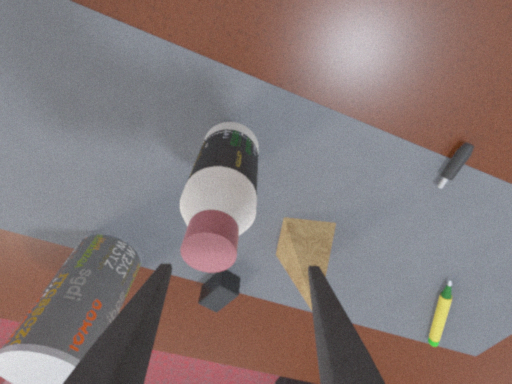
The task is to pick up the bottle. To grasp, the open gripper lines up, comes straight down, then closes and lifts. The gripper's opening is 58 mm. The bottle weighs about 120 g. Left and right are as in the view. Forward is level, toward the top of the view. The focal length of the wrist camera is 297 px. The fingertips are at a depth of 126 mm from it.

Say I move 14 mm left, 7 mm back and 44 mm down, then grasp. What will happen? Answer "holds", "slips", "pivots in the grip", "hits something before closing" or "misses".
holds

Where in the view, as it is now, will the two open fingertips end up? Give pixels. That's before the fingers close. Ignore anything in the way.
(170, 215) and (273, 216)
